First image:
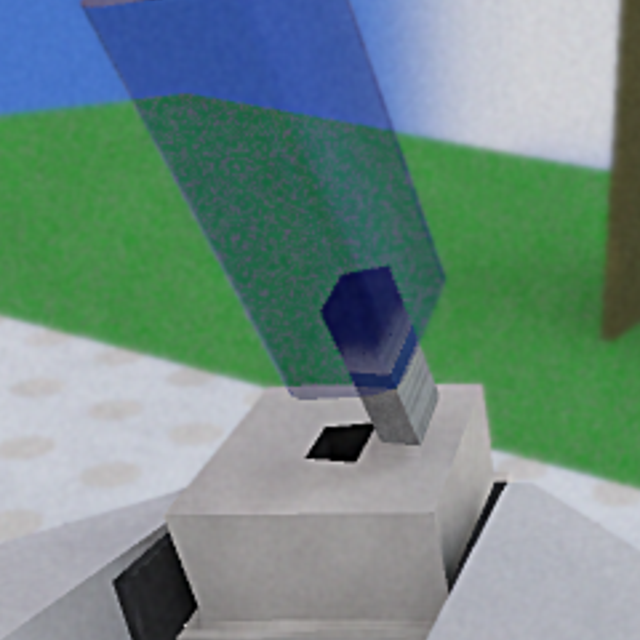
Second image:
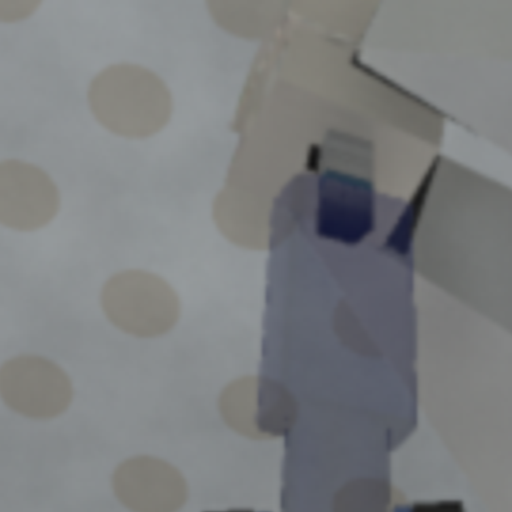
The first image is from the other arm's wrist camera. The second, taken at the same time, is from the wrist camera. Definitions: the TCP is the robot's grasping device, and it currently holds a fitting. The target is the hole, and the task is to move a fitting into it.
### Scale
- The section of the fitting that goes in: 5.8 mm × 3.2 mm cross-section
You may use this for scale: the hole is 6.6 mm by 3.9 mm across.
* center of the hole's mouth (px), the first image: (341, 442)
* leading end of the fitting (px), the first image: (410, 422)
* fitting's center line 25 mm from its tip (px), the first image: (250, 51)
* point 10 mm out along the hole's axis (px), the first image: (308, 308)
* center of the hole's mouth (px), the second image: (330, 165)
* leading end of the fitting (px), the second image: (343, 142)
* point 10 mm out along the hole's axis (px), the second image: (313, 235)
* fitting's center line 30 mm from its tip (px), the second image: (337, 429)
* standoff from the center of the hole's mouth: 1.4 mm
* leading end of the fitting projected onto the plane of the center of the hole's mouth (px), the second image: (346, 133)
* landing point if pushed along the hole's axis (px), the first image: (413, 439)
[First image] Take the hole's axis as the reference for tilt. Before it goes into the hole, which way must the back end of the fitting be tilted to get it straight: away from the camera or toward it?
The back end must be tilted 10° away from the camera.
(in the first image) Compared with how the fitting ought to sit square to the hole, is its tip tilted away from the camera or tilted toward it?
Away from the camera
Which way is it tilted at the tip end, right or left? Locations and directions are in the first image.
right
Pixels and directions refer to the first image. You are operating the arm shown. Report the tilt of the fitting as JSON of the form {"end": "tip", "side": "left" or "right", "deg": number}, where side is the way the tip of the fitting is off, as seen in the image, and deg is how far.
{"end": "tip", "side": "right", "deg": 11}
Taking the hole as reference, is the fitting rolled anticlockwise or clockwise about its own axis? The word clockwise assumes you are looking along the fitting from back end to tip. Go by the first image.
clockwise
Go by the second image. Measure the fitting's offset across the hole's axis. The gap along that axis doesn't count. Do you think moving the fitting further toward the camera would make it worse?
Yes
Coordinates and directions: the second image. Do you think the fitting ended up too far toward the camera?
Yes
